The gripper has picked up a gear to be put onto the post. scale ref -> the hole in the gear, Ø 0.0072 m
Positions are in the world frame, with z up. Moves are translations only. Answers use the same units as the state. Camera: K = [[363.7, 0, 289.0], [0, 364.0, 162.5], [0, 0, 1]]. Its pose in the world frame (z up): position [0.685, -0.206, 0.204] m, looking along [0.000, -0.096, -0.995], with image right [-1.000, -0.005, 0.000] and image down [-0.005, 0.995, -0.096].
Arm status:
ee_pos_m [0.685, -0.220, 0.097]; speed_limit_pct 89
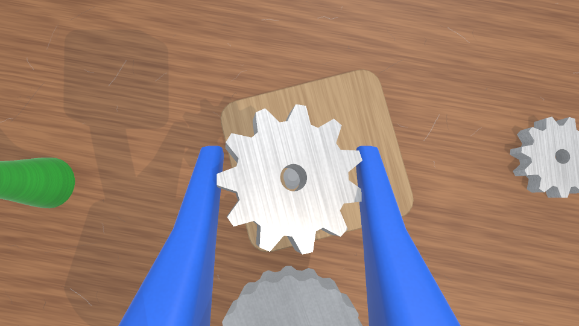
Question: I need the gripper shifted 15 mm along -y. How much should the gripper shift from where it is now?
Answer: [0.000, -0.015, 0.000]
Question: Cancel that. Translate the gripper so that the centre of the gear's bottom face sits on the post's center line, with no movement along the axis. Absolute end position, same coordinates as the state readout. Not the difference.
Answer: [0.683, -0.222, 0.097]
